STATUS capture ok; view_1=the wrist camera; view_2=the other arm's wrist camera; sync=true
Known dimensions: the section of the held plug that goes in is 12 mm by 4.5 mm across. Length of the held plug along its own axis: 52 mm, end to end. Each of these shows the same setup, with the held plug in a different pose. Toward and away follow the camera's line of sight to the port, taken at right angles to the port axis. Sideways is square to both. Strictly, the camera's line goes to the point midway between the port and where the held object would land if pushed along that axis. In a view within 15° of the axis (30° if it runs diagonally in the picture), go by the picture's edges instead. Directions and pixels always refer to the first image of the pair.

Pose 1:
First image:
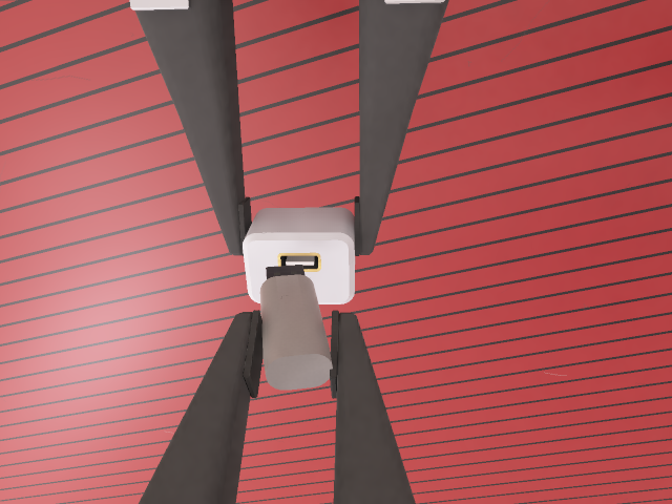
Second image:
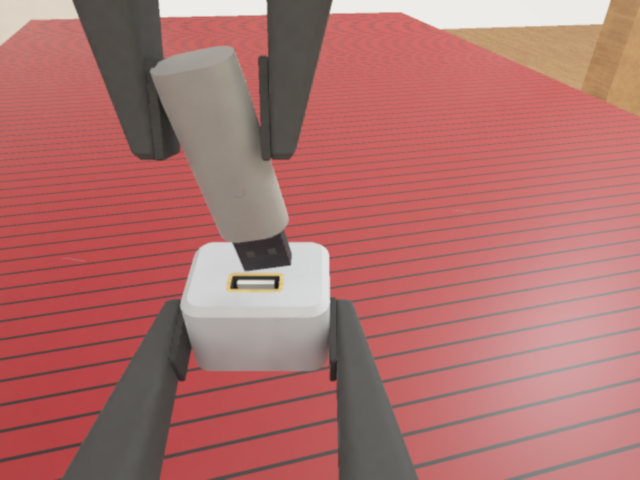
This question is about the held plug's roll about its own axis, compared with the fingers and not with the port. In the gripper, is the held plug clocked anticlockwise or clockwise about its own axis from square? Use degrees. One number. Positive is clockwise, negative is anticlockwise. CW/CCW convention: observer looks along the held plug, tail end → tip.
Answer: 1

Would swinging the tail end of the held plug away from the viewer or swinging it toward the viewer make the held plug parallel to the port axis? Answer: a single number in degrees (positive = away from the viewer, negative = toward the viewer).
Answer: 4
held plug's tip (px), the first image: (284, 271)
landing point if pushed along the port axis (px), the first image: (287, 260)

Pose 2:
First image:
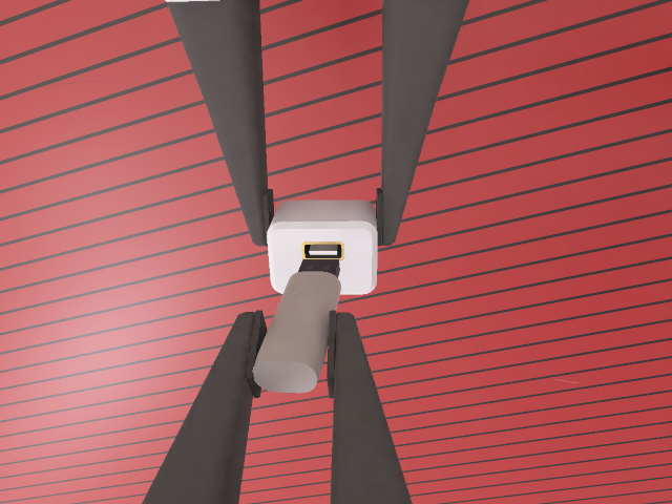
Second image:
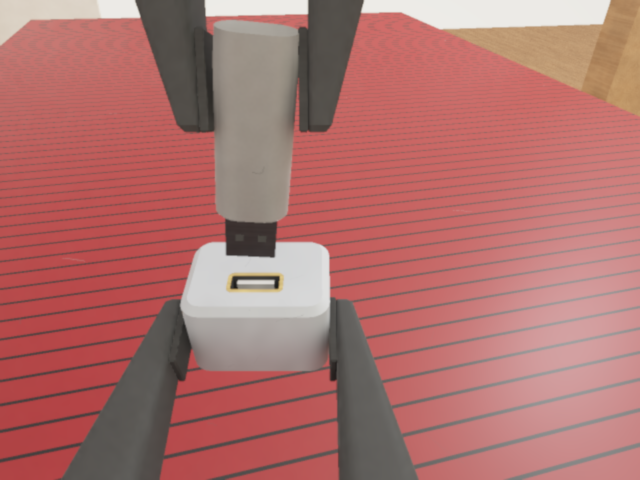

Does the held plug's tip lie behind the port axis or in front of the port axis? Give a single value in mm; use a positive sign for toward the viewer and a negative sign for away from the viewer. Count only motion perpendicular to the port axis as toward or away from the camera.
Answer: 0.0

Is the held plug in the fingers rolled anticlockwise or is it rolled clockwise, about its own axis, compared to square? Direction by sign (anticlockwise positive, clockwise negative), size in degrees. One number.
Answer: 4

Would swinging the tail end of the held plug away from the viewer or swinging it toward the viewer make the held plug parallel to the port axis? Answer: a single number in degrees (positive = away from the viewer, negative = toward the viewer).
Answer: -6
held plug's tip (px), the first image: (321, 264)
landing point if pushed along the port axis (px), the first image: (323, 251)

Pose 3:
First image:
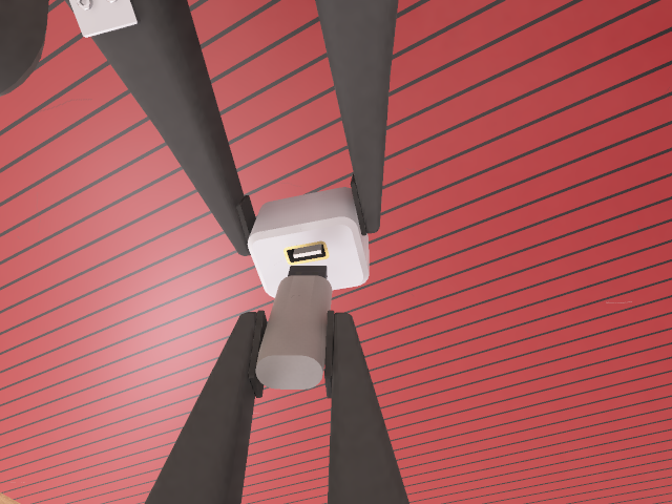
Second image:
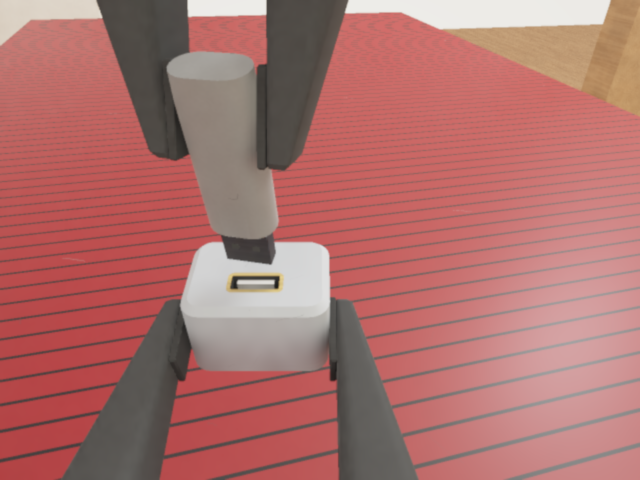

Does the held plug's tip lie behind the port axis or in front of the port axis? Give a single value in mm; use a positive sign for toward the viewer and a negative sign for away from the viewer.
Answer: -2.6

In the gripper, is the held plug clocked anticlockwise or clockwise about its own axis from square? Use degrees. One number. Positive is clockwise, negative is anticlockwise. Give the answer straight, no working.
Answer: 0

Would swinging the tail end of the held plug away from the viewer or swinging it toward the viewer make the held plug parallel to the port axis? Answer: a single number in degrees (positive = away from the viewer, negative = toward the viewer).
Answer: 7
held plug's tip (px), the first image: (308, 271)
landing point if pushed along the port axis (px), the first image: (310, 260)

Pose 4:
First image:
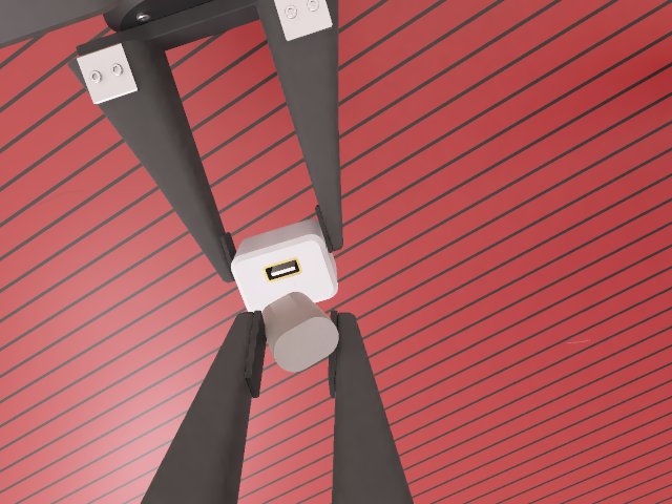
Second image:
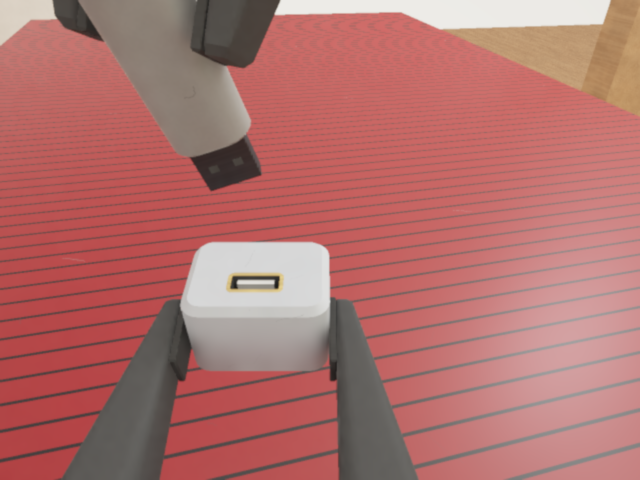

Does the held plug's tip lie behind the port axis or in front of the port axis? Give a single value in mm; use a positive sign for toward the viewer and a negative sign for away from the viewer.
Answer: -0.4

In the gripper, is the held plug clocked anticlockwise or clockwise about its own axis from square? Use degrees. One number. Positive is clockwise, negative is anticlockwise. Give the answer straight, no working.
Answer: -27

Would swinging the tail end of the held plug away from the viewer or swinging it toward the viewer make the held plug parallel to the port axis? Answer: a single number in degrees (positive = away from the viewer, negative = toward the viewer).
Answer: 17
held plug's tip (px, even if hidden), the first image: (282, 306)
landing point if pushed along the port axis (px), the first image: (287, 271)

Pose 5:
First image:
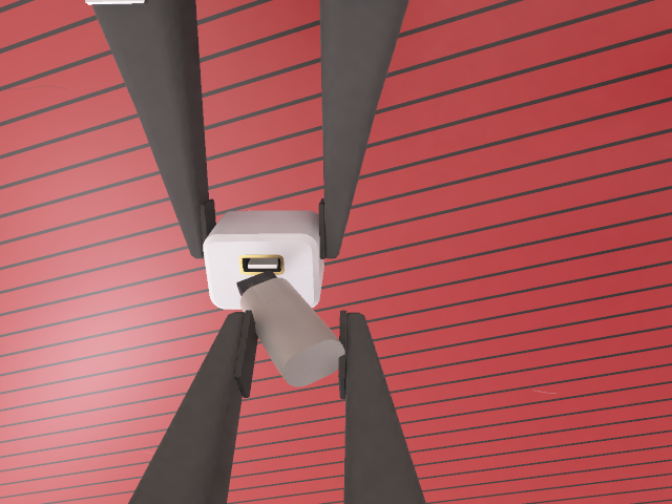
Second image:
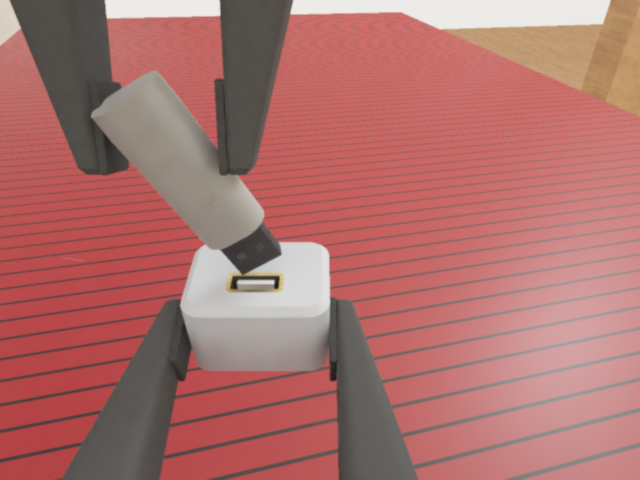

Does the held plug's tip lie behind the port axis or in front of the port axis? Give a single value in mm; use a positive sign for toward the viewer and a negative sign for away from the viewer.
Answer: -4.3

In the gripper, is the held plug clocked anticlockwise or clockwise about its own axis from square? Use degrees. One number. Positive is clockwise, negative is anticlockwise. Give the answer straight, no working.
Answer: -11

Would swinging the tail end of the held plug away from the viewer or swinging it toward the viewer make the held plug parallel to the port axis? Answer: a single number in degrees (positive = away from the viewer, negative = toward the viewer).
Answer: 14
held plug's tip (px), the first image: (255, 281)
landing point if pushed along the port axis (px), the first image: (257, 275)

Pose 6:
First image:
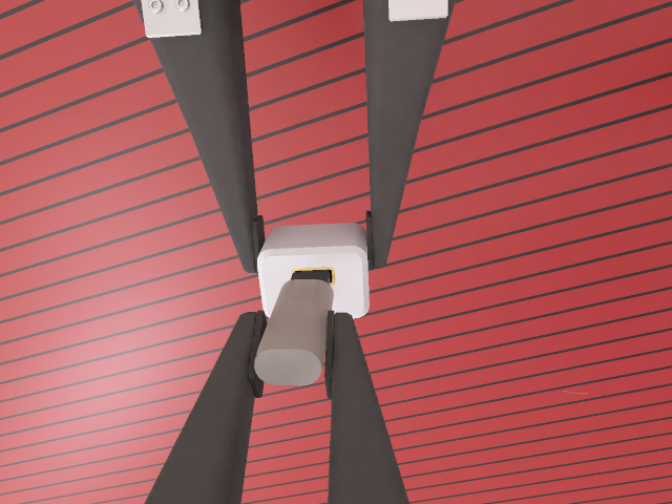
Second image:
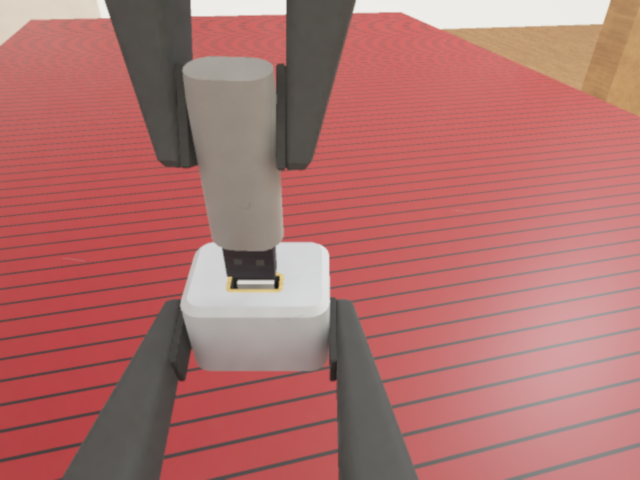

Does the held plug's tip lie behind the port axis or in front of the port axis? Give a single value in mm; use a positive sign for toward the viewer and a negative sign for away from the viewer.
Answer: 2.5

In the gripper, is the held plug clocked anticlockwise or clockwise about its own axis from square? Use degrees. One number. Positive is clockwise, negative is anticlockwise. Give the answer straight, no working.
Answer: 0

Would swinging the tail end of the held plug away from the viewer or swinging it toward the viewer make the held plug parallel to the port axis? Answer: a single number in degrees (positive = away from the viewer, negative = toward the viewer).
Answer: 2
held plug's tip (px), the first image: (311, 278)
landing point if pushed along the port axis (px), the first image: (312, 270)
